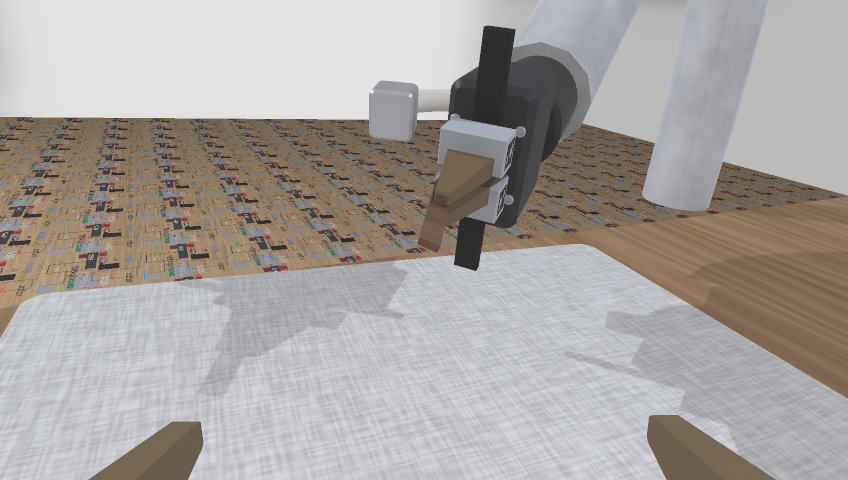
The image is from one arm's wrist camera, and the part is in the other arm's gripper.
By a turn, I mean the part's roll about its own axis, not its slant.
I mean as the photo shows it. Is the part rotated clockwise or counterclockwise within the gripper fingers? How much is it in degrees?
Clockwise, 19°
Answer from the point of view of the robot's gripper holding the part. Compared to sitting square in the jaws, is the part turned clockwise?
No
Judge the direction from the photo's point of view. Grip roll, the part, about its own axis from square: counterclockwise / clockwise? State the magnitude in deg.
Clockwise, 19°
